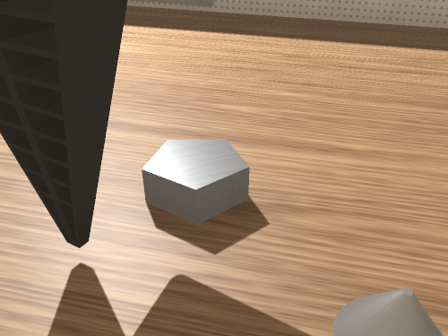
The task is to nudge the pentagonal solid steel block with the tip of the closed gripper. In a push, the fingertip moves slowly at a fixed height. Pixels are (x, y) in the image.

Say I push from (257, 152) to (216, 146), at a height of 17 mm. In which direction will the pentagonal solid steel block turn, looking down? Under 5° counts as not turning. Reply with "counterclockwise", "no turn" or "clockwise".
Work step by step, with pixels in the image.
In the image, it goes mostly left.
The center of mass is at (197, 175). Projected to the push's height, it's at (196, 165).
The push's line passes above the center of mass.
Pushing left, above the center of mass, turns it counterclockwise.
Answer: counterclockwise
